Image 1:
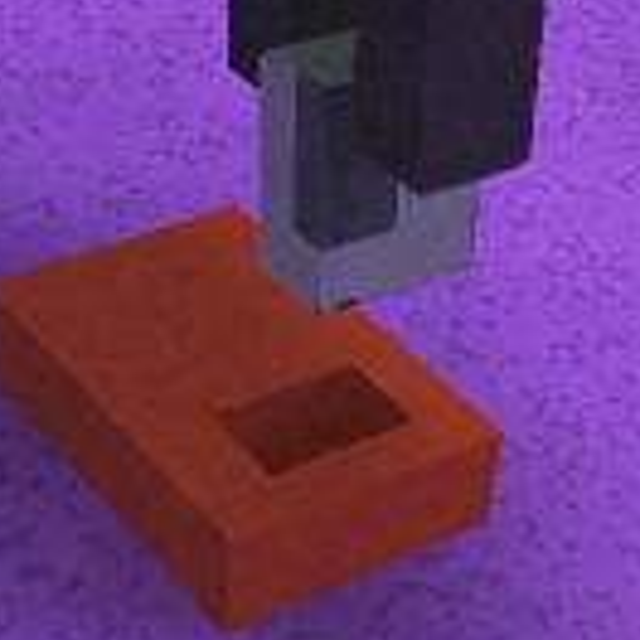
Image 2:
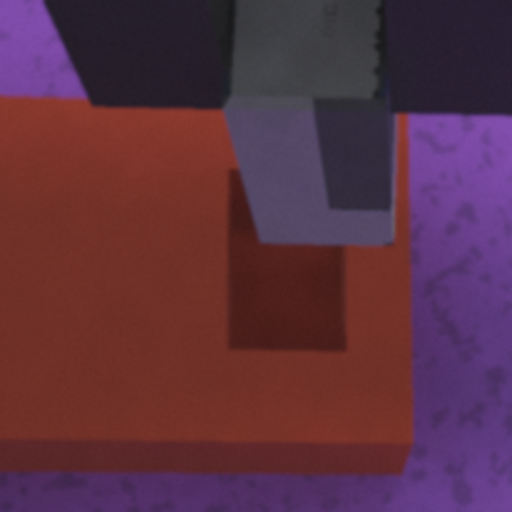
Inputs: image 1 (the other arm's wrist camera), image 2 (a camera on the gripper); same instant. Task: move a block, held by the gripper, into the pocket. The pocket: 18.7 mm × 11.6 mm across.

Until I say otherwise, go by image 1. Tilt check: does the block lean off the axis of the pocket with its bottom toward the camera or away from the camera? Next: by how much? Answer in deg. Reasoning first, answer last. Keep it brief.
If it were straight, the block would be seen about 56° from end-on
It's seen about 61° from end-on
Its top leans 61 - 56 = 5° away from the camera, so its bottom points toward the camera
Answer: toward, 5°

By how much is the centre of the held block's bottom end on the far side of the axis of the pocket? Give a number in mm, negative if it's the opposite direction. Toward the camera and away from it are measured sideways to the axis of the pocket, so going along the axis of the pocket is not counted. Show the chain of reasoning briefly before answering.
Image 1: bottom at x=365, y=271, pocket at x=312, y=417
Image 2: bottom at x=331, y=146, pocket at x=286, y=259
Let g be the gap along the axis, d the offset away from image 1's camera, and s the offset to the right in image 1
s ≈ 3.6 mm
In image 1 it looks 14.8 mm out along the axis: 0.79 g + 0.62 d - 0.01 s = 14.8
In image 2 it looks 3.6 mm across the axis (right is positive): -0.77 d + 0.63 s = 3.6
Solving: g = 20.1 mm, d = -1.7 mm
Answer: -1.7

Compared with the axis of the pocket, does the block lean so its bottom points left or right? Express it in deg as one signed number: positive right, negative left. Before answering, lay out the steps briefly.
Bottom at x=365, y=271
10 mm back along its center line: x=369, y=179
If it were straight, that would be at x=375, y=184
The difference has a component of 6.6 px left
At about 10.49 px/mm, that's 6.6 / 10.49 = 0.6 mm
Its top leans asin(0.6 / 10) = 3° that way, so its bottom points right
Answer: +3

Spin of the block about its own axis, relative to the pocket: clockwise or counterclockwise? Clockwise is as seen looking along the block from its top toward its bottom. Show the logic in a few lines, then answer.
Across its bottom, its midline runs from x=293, y=293 to x=433, y=250
Matched to the pocket, that would run from x=295, y=295 to x=431, y=248
So it's rolled about 2° clockwise
Answer: clockwise

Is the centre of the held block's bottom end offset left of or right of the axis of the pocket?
right

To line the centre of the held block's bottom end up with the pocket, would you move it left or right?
left
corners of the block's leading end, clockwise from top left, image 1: x=266, y=272, x=405, y=230, x=462, y=270, x=321, y=315
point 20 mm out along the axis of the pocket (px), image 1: x=329, y=259
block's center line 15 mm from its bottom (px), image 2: x=318, y=48
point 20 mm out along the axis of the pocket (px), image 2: x=288, y=165
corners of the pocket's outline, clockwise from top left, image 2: x=228, y=168, x=345, y=172, x=346, y=351, x=226, y=349
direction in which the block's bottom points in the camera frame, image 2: [0.00, 0.19, 0.98]
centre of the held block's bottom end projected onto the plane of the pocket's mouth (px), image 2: x=324, y=243
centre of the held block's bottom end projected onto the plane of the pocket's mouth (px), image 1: x=346, y=431
